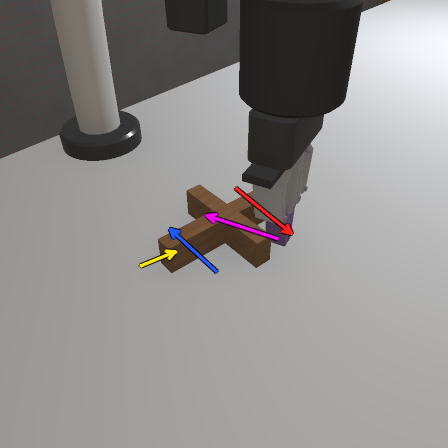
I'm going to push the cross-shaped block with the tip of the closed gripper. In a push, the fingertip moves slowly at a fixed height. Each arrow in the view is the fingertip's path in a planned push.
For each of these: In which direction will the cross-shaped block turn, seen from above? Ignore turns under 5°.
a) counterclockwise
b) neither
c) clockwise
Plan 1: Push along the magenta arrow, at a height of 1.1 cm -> a
